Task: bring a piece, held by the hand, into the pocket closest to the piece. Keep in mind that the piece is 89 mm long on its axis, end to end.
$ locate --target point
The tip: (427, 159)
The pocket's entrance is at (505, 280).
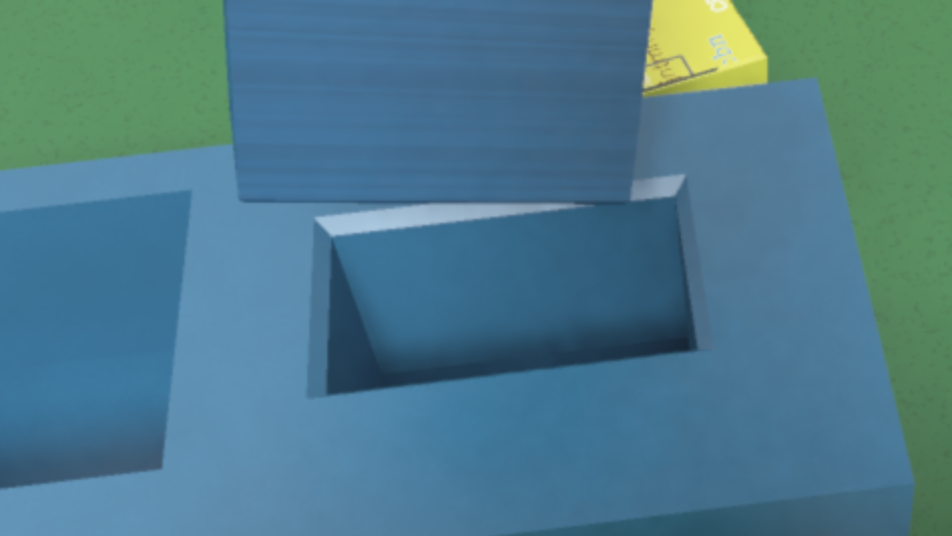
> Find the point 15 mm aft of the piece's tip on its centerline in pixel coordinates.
(430, 41)

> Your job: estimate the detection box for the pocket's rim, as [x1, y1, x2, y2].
[321, 185, 697, 385]

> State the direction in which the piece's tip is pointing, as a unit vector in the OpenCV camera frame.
[-0.15, 0.78, 0.60]

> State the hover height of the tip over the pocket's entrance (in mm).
22.8 mm

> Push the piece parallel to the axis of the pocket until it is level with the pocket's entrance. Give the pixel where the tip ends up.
(461, 285)

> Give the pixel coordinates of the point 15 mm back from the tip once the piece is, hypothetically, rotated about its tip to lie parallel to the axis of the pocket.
(400, 61)

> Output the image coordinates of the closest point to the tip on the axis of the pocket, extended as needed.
(475, 154)

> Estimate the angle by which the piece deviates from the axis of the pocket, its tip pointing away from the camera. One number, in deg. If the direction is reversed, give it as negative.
-16

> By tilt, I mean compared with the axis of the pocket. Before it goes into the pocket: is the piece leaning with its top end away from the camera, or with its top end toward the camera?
away

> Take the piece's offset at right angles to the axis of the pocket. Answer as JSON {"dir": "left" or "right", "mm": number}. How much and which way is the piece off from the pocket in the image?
{"dir": "left", "mm": 6.0}

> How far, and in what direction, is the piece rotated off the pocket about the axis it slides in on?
9 degrees counterclockwise

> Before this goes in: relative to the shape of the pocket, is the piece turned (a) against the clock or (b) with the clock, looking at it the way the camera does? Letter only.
a

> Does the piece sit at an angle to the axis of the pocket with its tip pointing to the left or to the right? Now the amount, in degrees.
left, 15°

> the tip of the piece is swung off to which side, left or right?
left

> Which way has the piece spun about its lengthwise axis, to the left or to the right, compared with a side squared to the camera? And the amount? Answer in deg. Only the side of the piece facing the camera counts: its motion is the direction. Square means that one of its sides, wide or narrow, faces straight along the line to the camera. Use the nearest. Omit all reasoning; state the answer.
right, 8°
